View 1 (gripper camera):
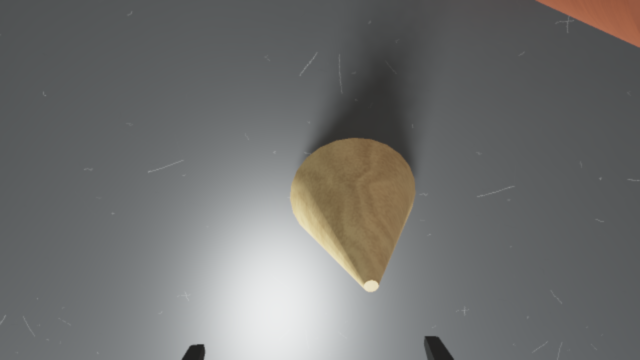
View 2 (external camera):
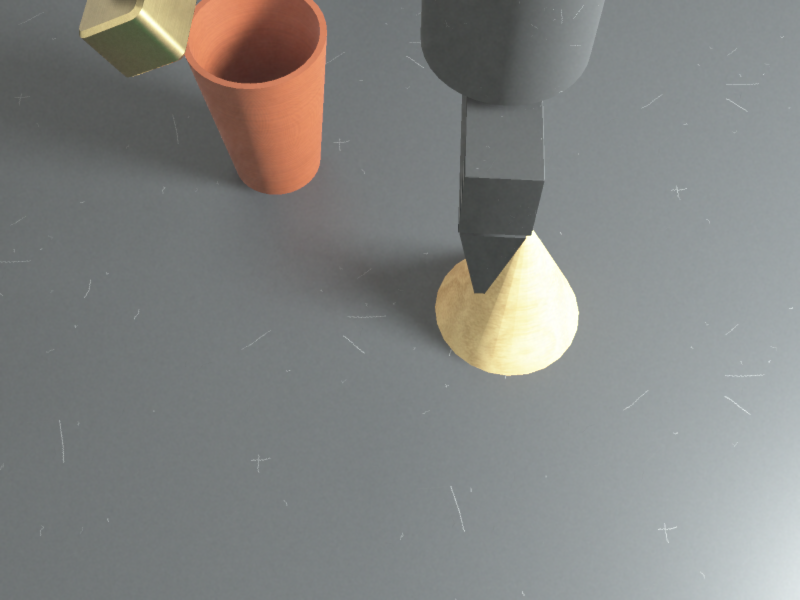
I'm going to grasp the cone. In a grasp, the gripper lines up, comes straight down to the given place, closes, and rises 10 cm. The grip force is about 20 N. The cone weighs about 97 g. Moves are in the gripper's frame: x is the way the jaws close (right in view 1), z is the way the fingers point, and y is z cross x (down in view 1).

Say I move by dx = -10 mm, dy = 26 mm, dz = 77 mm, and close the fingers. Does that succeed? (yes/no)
no

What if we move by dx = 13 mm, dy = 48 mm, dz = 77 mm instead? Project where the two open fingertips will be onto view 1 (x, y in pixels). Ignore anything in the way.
(271, 290) and (403, 286)

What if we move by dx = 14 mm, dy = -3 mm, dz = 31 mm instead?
(257, 274) and (441, 269)

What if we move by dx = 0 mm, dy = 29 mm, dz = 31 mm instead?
(229, 334) and (398, 328)
